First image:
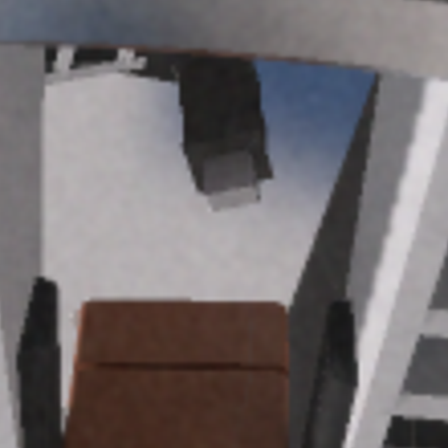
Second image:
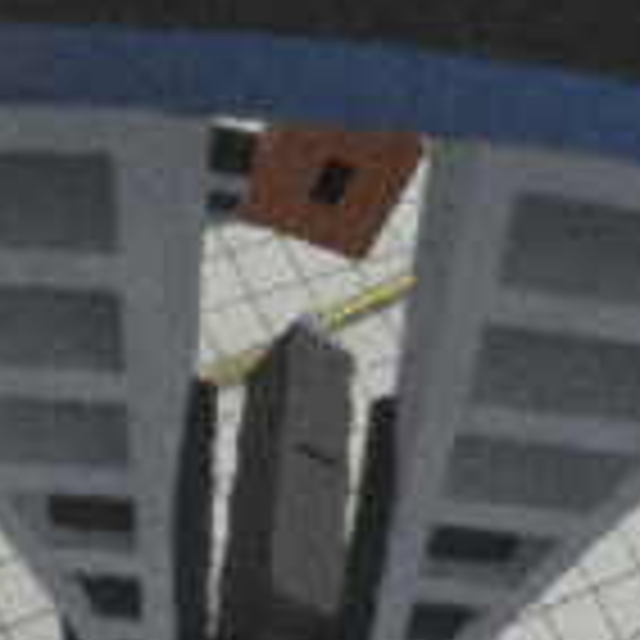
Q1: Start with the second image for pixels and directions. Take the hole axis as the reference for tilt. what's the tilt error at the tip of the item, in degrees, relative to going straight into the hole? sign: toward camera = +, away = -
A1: -5°
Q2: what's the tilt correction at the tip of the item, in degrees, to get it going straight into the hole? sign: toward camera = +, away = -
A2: +5°
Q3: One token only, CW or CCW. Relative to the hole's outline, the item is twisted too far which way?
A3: CW
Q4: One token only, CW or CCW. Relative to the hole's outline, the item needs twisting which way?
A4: CCW
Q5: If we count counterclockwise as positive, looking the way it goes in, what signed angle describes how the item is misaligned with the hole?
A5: -13°
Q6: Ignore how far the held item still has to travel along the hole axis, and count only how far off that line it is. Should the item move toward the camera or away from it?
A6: toward
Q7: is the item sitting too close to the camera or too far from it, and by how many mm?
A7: too far from the camera, 3 mm
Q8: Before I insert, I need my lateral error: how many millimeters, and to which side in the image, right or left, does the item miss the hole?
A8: 1 mm, left
